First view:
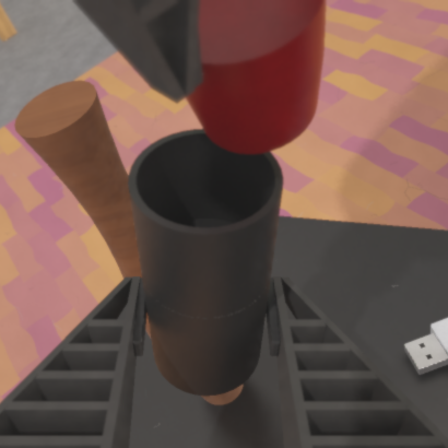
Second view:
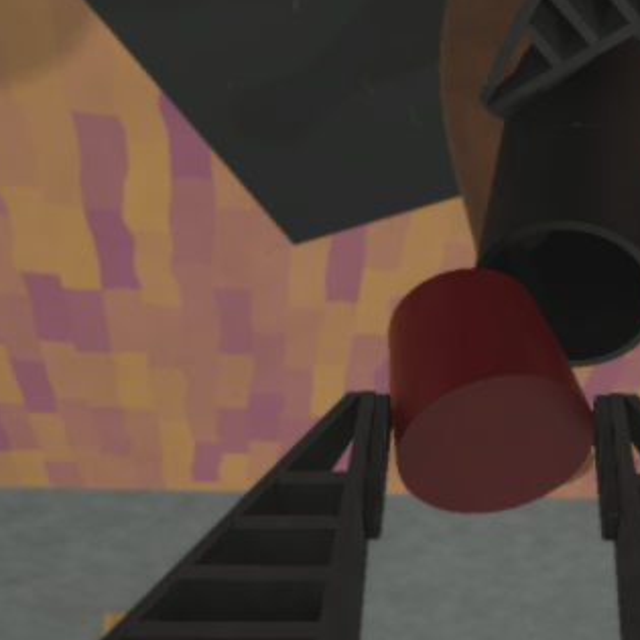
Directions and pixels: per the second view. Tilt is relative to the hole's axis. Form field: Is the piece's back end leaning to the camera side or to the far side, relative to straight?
The back end leans 2° to the camera side.
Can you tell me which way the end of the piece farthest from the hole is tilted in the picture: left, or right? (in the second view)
Right
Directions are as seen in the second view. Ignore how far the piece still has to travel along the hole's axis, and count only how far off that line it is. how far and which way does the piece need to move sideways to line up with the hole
14 mm right
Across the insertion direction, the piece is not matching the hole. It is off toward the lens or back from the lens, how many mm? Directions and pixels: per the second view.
Back from the lens, 2 mm.
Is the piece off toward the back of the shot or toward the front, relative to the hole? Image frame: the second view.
Toward the back
